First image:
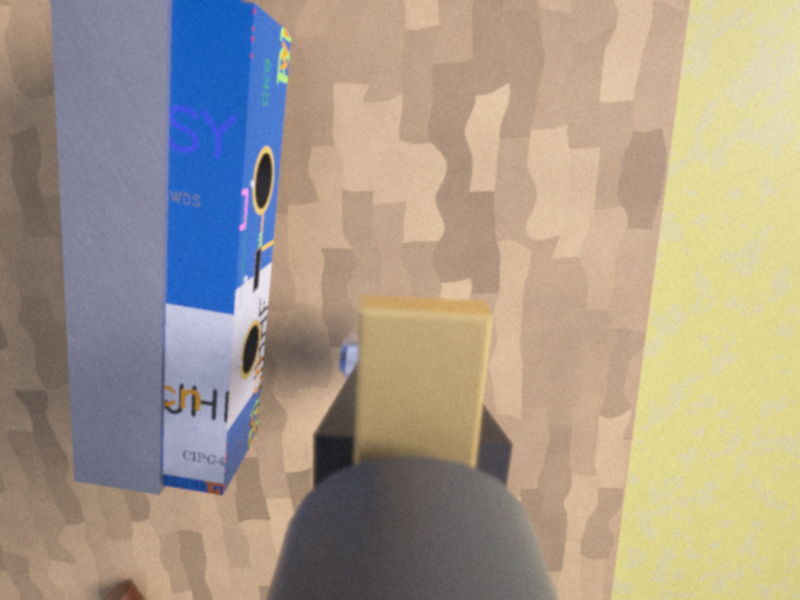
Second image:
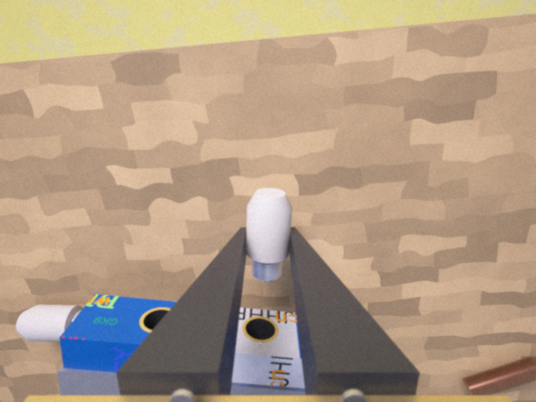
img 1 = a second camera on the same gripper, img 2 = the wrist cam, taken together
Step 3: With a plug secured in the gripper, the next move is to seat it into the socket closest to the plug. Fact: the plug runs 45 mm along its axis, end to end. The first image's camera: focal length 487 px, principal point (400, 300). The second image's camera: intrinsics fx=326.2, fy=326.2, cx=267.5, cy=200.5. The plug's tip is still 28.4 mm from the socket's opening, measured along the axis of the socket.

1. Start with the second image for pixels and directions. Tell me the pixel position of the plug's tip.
(266, 276)
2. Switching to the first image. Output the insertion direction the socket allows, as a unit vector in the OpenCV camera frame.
[-0.99, -0.17, -0.01]
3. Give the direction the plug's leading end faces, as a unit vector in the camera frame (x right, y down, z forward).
[-0.99, -0.11, 0.01]
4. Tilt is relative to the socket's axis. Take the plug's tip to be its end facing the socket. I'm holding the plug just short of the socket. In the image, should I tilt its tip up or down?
Up
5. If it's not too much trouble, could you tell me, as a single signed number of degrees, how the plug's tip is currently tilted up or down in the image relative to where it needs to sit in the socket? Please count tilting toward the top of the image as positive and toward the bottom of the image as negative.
-3°
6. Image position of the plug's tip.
(342, 355)
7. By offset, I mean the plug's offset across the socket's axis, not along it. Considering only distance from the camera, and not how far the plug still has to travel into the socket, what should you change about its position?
Move it closer to the camera
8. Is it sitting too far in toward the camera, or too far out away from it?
Too far out away from it
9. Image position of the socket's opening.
(251, 349)
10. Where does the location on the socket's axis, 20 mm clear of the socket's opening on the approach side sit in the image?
(313, 359)
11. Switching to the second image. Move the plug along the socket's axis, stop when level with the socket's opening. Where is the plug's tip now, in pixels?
(260, 320)
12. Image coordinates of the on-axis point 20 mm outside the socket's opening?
(264, 297)
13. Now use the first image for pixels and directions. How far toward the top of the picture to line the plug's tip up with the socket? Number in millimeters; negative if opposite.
-2.8
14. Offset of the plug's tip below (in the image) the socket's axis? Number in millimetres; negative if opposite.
-2.8
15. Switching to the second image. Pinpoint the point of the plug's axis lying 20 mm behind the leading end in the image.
(268, 241)
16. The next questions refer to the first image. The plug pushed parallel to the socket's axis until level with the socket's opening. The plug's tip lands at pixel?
(257, 341)
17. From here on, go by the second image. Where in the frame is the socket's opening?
(260, 328)
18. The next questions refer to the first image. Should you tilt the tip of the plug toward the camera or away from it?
toward
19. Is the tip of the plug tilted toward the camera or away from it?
away
